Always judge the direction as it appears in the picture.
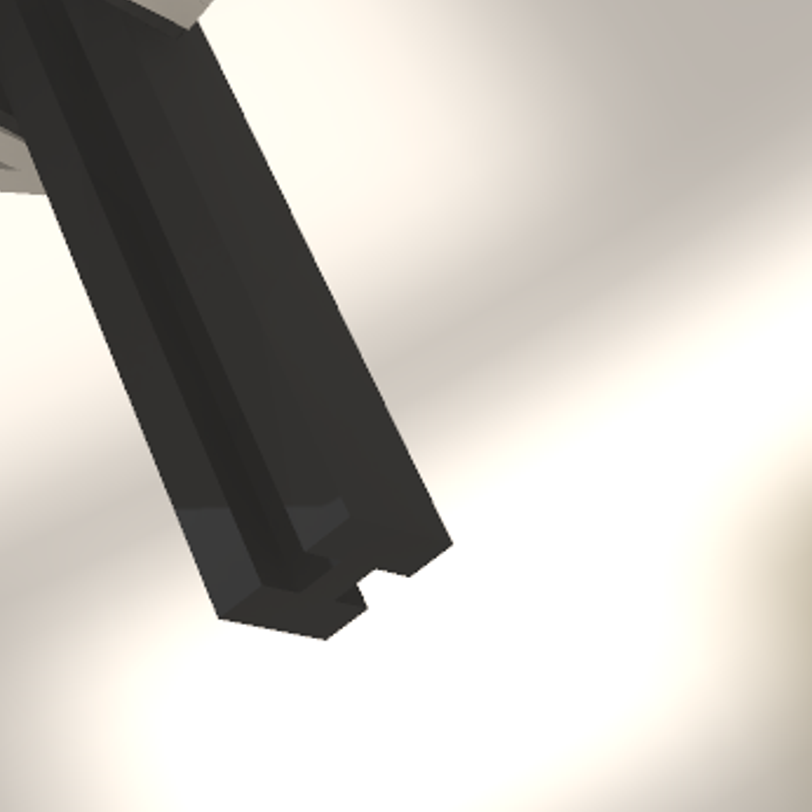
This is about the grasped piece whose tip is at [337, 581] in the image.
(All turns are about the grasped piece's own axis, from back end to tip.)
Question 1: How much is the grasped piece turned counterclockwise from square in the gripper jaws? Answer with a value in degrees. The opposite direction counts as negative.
-9.3
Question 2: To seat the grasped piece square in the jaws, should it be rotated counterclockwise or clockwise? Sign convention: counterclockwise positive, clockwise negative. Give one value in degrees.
+9.3
